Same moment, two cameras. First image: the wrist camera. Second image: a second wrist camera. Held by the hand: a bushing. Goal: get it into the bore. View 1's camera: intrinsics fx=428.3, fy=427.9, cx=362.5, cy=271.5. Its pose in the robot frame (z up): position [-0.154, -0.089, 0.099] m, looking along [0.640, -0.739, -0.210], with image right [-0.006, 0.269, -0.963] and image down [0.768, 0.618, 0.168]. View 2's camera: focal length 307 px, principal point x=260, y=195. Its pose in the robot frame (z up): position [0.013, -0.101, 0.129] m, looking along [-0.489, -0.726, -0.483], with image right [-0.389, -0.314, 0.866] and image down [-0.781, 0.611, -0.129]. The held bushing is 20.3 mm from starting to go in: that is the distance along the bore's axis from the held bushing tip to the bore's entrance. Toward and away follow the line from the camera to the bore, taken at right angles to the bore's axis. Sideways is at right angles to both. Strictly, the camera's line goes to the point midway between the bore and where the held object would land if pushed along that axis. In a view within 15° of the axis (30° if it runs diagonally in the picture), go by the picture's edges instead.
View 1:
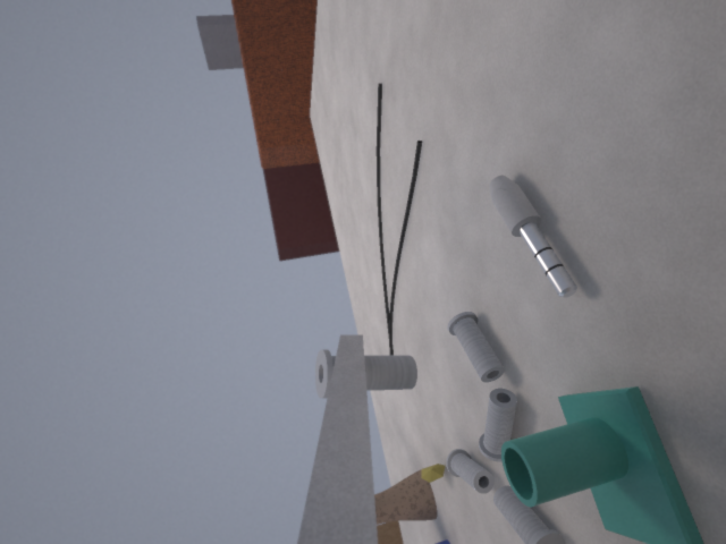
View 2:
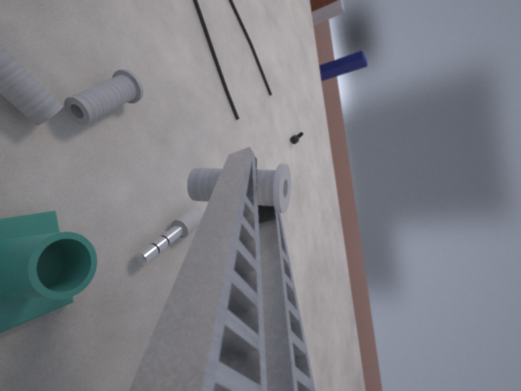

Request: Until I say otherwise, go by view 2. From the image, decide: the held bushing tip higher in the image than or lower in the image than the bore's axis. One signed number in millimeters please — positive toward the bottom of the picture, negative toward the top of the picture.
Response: -20
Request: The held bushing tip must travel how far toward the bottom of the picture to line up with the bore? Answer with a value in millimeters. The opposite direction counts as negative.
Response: 20
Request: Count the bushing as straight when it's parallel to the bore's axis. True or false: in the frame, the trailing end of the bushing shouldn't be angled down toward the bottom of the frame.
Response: True
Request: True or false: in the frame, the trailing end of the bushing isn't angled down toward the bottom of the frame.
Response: False
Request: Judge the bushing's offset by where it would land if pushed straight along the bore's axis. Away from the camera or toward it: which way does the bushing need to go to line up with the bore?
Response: toward
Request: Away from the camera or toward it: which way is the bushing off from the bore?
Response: away
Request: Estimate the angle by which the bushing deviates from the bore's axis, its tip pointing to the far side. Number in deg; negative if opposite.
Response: -11
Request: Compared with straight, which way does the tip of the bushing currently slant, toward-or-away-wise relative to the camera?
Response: Toward the camera
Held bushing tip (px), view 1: x=409, y=372
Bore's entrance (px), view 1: x=517, y=473
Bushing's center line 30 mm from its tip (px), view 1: x=329, y=373
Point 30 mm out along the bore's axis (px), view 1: x=426, y=500
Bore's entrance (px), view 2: x=65, y=264
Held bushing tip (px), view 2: x=195, y=184
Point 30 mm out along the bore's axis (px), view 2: x=136, y=262
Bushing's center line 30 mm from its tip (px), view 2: x=277, y=188
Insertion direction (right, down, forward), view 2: [-0.87, 0.13, 0.48]
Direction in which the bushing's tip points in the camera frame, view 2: [-0.95, -0.05, 0.31]
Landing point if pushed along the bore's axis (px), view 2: x=155, y=191
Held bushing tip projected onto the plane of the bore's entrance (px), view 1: x=461, y=360
